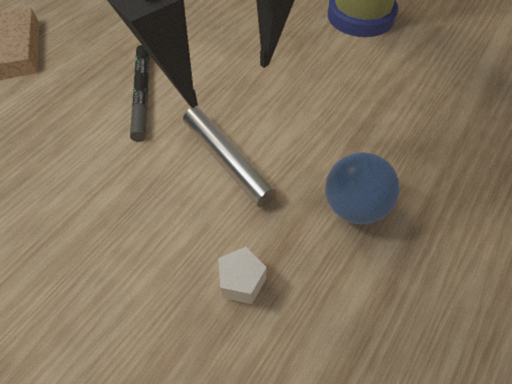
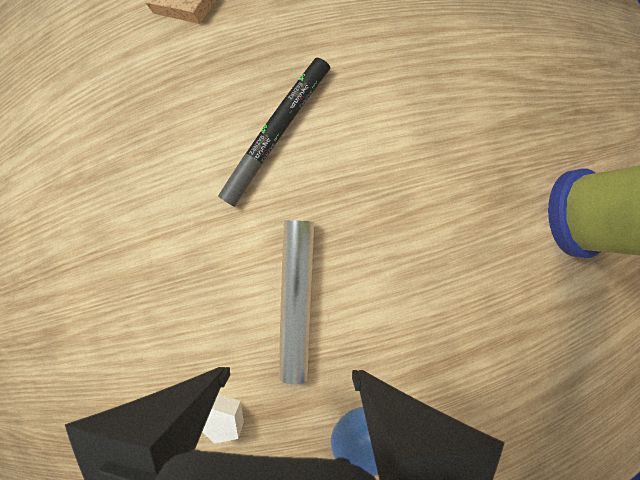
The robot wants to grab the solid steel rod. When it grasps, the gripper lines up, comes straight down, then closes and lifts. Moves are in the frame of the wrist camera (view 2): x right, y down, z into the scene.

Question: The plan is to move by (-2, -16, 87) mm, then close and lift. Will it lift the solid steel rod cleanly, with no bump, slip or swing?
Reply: No
